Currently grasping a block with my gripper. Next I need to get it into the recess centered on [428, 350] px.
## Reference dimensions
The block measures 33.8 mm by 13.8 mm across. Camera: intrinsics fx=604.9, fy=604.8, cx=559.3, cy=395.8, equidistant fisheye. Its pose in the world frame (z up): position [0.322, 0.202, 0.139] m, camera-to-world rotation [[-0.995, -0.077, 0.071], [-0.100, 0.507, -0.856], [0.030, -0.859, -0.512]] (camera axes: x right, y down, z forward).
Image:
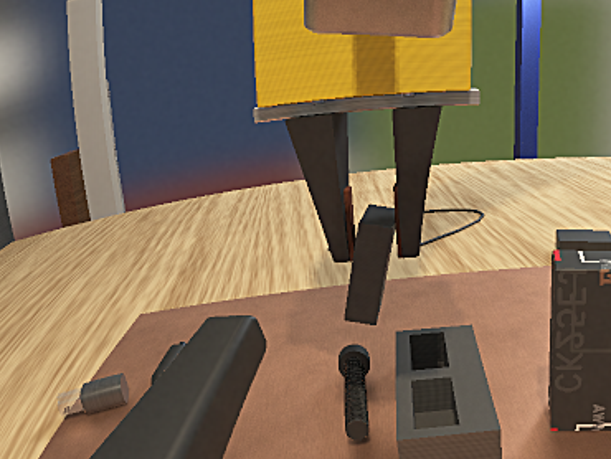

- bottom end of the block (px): (364, 308)
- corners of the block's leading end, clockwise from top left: (355, 292), (381, 297), (375, 325), (345, 320)
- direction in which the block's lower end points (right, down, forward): [-0.27, 0.85, 0.45]
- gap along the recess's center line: 22.7 mm
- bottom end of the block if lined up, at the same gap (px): (424, 303)
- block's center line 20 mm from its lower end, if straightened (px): (359, 265)
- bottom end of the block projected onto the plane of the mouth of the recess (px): (370, 354)
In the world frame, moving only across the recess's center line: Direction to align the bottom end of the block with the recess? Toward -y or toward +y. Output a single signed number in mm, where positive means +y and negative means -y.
-7.9
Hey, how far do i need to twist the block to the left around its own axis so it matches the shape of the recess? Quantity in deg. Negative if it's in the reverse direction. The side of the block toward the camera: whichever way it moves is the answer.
-3
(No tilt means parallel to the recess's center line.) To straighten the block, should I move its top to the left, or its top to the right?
Top to the left
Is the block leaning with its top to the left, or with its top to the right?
Top to the right
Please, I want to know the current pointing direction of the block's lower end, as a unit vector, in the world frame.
[0.24, 0.07, -0.97]
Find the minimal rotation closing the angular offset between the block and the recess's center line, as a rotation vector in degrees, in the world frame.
[-4, 14, 0]
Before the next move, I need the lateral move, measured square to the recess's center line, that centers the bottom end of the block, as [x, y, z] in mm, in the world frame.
[-25.6, -7.9, 0.0]
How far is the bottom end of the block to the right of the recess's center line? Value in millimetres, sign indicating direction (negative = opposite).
-26.7
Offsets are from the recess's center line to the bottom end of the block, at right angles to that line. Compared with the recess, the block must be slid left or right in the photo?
Right
